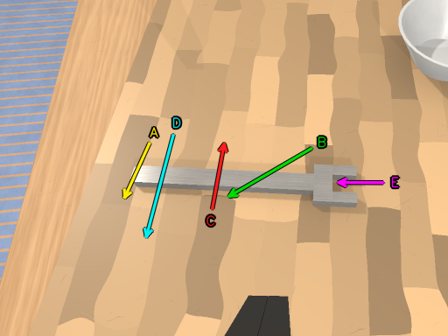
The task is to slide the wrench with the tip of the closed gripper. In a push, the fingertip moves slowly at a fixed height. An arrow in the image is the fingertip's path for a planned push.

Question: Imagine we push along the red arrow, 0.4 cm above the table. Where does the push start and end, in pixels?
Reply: From (212, 208) to (224, 144)

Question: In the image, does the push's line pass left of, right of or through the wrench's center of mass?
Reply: Left of it

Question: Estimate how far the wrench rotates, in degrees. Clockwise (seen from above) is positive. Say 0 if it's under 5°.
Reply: 30
